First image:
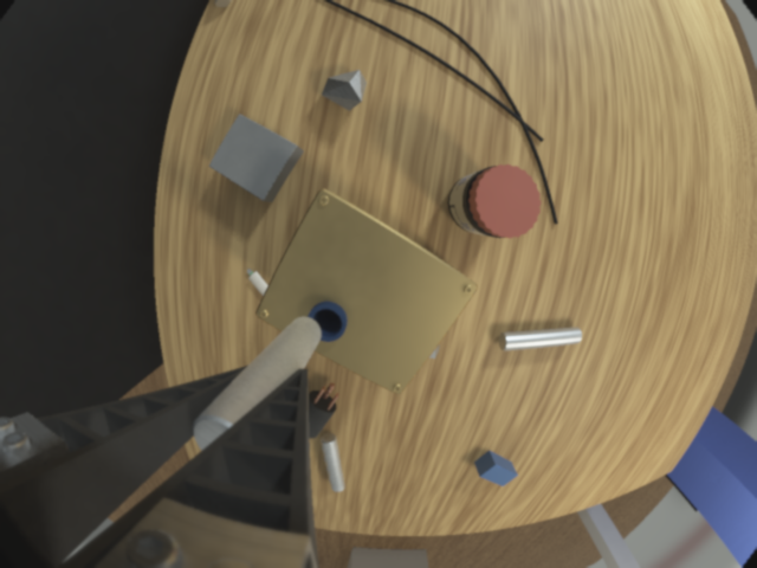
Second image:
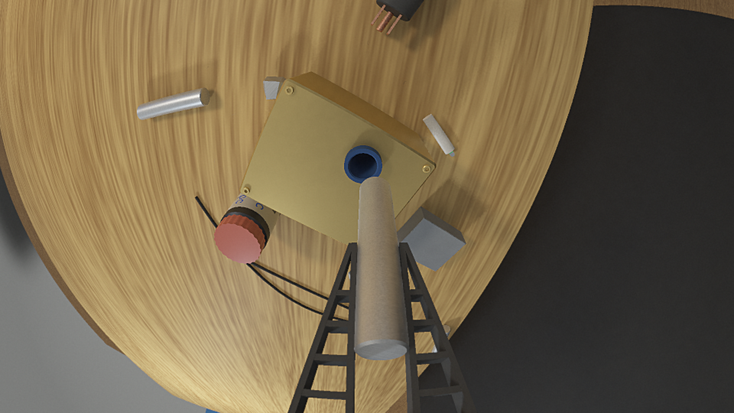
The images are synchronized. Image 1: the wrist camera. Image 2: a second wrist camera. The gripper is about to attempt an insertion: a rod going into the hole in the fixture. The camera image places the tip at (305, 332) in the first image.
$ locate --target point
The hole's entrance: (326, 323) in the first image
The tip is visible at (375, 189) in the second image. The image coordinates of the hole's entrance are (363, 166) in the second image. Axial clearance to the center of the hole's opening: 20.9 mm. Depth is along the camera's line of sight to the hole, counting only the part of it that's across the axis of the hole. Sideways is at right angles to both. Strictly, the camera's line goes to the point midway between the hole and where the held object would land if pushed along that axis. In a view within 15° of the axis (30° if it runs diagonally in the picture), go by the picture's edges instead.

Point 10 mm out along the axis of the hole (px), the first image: (323, 330)
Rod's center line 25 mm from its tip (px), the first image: (290, 351)
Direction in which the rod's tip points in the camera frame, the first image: [0.00, -0.15, 0.99]
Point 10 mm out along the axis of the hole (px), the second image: (362, 174)
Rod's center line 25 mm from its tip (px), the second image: (376, 220)
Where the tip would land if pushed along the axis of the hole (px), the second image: (374, 172)
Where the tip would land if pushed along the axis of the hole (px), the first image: (314, 317)
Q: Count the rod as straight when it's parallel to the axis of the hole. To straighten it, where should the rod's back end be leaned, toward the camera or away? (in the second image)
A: It should be leaned toward the camera.
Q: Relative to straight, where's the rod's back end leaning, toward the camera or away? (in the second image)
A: It's leaning away from the camera.
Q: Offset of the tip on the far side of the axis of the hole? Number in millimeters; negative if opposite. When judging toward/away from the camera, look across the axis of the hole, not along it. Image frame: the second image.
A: 3.6
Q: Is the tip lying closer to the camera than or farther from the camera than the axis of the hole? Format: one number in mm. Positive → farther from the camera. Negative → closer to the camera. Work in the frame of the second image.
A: 3.6
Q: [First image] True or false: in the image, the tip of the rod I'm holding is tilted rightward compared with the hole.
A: True
